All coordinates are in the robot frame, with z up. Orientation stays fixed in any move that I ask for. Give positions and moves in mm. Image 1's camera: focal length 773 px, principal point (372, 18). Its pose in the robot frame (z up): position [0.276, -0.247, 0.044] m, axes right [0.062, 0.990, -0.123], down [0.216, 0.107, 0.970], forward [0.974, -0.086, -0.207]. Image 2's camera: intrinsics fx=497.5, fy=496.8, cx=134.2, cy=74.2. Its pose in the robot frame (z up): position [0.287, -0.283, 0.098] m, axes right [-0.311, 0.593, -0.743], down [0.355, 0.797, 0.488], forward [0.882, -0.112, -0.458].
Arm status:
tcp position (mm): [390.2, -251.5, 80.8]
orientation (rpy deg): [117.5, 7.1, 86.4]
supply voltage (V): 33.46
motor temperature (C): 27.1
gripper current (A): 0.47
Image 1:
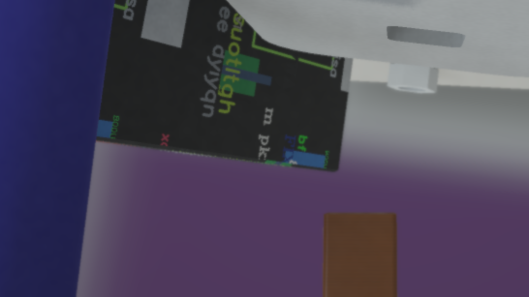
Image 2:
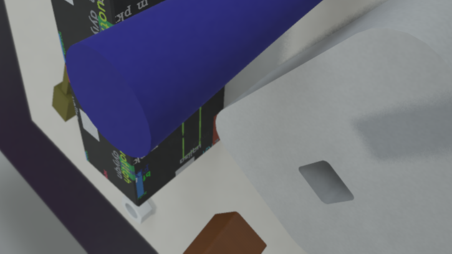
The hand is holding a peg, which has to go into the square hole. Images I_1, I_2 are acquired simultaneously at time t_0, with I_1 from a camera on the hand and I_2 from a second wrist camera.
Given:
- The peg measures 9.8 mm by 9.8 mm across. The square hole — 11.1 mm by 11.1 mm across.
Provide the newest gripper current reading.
0.47 A

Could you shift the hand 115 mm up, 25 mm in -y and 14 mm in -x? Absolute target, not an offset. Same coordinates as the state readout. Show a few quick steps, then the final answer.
Now at [390.2, -251.5, 80.8]
Move by [-14.0, -25.0, 115.0]
x: 390.2 - 14.0 = 376.2
y: -251.5 - 25.0 = -276.5
z: 80.8 + 115.0 = 195.8
Answer: [376.2, -276.5, 195.8]

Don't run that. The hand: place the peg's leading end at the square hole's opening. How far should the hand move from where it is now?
[0.3, 6.1, -25.7]
